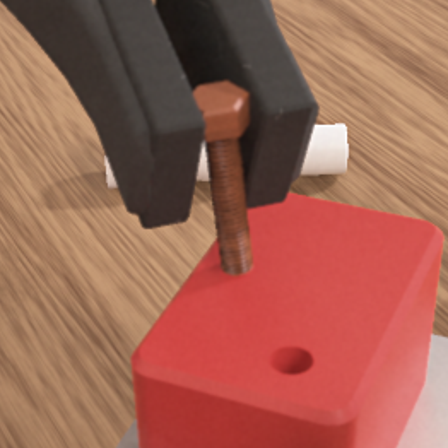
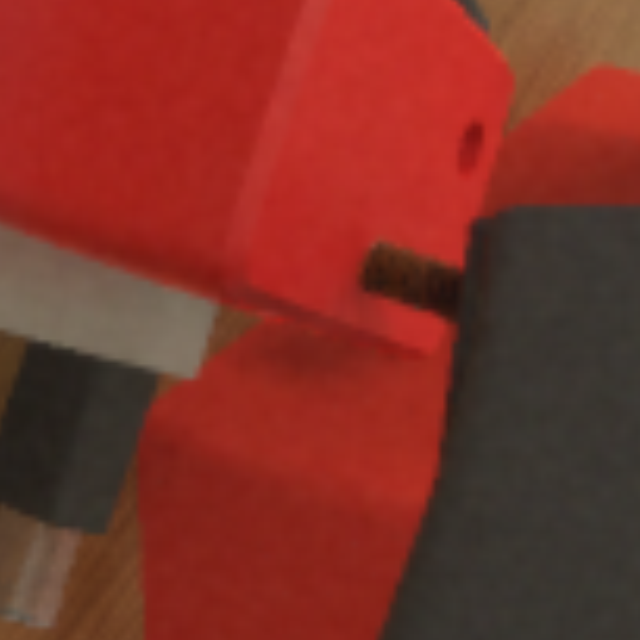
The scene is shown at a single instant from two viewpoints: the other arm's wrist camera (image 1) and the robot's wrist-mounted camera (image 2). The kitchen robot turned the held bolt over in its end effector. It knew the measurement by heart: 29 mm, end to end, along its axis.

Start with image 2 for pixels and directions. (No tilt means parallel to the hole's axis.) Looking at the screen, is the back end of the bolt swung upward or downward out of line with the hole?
downward

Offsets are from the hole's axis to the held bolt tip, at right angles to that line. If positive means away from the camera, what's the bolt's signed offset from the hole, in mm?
-19 mm

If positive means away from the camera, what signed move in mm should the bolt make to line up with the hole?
+19 mm

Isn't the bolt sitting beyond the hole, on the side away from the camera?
No

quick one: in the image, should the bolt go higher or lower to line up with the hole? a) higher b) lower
a
